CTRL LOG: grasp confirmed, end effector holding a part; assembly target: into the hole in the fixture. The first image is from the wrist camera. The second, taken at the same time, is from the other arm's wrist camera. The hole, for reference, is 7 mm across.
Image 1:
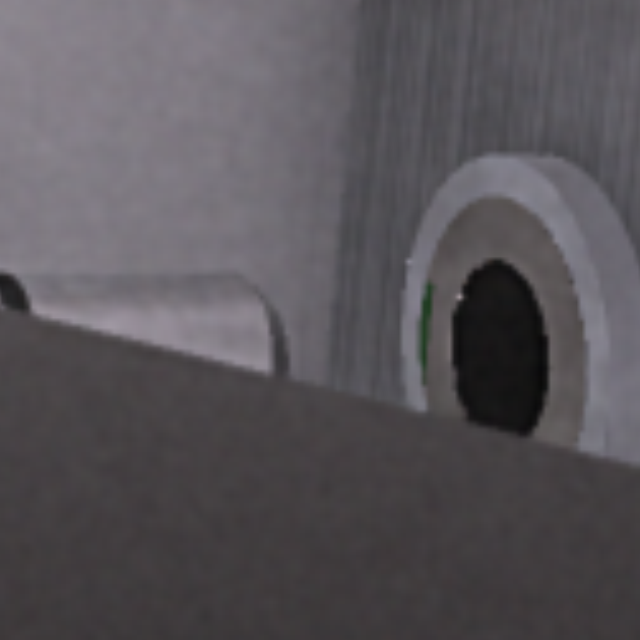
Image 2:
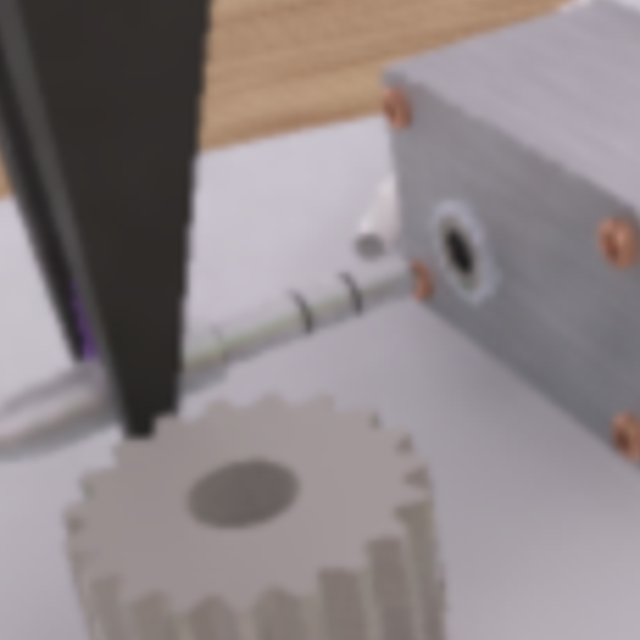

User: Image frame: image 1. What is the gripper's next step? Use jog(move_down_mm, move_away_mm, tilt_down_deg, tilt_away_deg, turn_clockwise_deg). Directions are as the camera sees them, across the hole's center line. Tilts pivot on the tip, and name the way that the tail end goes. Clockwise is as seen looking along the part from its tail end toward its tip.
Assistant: jog(0.0, 0.0, 0, 0, 0)
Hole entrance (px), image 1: [500, 354]
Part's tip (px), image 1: [261, 356]
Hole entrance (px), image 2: [459, 252]
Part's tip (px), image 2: [407, 272]
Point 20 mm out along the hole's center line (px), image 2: [333, 300]
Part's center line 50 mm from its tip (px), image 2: [72, 404]
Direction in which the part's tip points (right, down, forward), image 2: [0.85, -0.40, 0.35]
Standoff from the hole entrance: 8.3 mm
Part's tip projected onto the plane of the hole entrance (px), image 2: [459, 252]
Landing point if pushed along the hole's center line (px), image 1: [500, 354]

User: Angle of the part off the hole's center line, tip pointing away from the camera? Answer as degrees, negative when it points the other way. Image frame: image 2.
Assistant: -0.2

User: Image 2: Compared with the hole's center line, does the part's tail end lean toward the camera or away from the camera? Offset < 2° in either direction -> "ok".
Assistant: ok

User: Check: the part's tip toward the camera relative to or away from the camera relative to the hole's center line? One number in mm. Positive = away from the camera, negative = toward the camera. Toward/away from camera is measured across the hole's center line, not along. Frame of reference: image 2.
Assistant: 0.0
